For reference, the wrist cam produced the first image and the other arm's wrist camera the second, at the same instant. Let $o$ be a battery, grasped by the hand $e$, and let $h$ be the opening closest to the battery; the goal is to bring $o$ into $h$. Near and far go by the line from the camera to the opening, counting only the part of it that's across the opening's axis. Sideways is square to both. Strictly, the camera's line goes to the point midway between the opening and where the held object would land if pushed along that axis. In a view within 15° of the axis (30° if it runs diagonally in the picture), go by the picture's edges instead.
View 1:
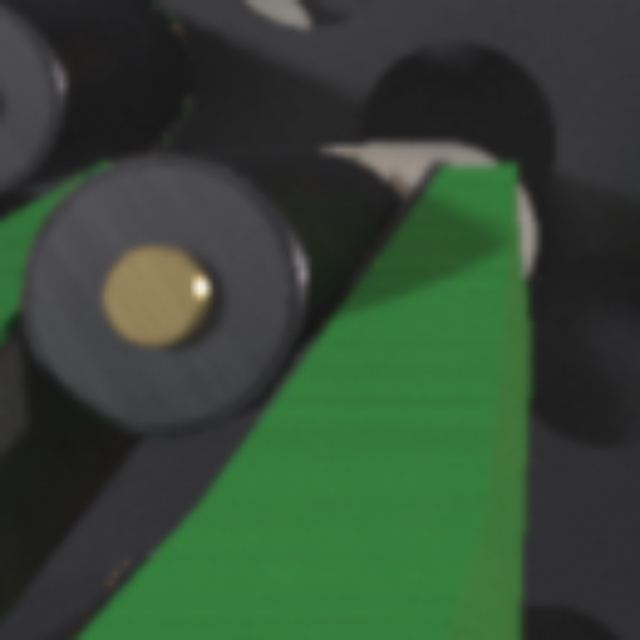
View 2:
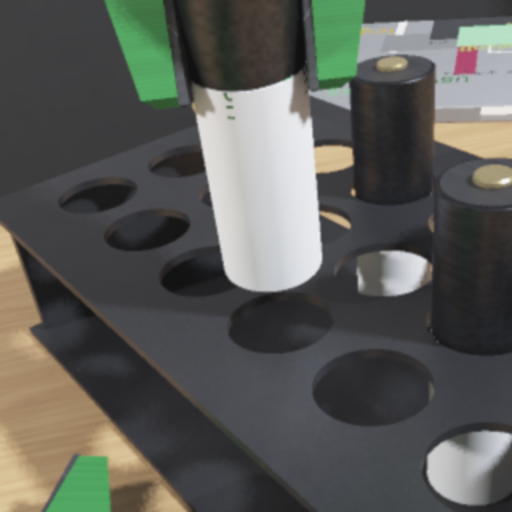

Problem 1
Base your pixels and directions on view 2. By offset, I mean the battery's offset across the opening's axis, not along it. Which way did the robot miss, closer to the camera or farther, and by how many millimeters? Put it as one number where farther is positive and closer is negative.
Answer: +9 mm
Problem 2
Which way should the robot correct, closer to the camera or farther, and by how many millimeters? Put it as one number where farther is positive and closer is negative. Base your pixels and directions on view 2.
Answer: -9 mm
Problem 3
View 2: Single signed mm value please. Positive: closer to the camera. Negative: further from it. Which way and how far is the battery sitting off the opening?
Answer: -9
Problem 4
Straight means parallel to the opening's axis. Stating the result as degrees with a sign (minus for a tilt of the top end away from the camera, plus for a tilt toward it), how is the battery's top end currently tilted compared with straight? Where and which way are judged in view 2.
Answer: +6°
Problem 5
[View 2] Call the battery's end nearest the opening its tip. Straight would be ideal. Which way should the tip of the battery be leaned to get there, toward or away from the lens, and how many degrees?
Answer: Toward the lens, 6°
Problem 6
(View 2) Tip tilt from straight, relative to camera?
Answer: 6° away from the camera.
